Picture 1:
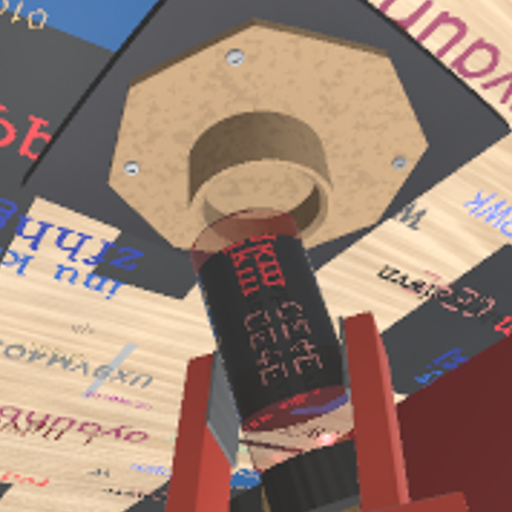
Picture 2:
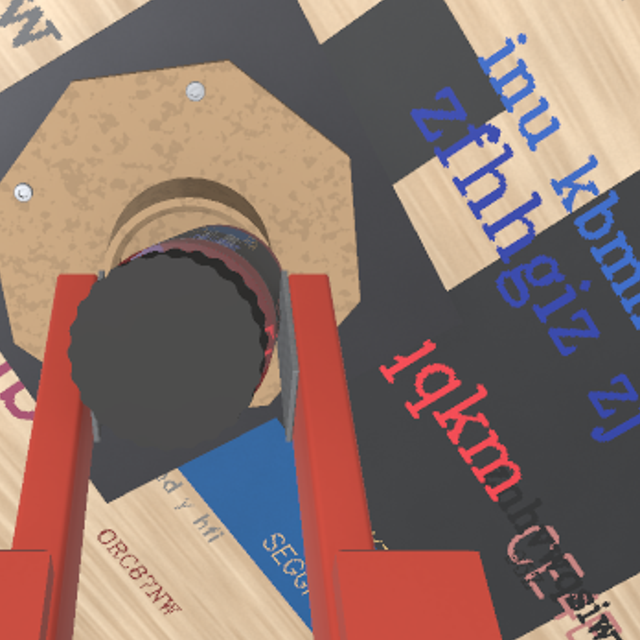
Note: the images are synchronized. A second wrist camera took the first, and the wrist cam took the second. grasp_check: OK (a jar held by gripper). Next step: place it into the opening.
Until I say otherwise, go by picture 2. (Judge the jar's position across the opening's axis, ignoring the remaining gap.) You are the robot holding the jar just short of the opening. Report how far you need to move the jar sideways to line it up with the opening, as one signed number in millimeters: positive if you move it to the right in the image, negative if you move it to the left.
-6 mm
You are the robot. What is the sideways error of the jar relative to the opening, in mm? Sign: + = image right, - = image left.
+6 mm
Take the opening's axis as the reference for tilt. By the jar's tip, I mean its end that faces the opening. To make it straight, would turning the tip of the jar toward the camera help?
Yes
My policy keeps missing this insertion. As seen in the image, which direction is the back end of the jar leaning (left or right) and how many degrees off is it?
Left, 7.0 degrees
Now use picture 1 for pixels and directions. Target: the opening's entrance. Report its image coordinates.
(262, 212)
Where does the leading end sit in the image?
(241, 235)
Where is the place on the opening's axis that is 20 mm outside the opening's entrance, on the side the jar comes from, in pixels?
(270, 273)
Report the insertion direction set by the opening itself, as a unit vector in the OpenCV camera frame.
[-0.11, -0.86, 0.49]
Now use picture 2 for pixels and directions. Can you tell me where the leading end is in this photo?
(219, 291)
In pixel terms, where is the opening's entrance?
(189, 283)
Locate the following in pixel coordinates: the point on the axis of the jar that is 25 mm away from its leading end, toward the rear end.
(205, 307)
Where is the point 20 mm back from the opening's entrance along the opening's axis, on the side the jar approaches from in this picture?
(188, 317)
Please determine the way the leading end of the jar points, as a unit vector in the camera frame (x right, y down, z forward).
[0.13, -0.13, 0.98]
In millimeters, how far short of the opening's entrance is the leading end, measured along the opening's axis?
5 mm
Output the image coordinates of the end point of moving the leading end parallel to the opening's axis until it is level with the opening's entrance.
(218, 283)
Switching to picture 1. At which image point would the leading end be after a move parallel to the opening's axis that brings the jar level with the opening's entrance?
(240, 219)
